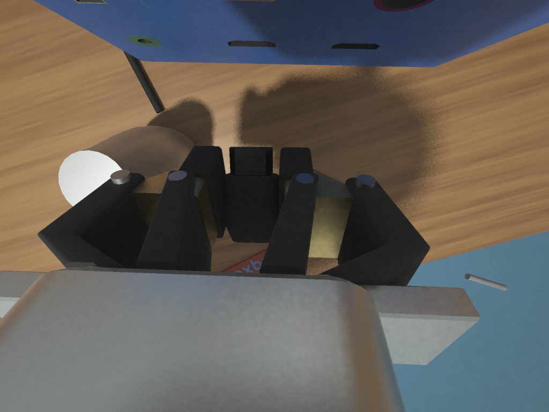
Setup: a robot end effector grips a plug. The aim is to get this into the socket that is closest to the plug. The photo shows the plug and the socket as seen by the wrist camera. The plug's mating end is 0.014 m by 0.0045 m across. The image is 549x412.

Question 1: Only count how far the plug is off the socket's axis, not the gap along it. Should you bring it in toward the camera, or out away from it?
Out away from it
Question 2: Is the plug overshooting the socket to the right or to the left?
left
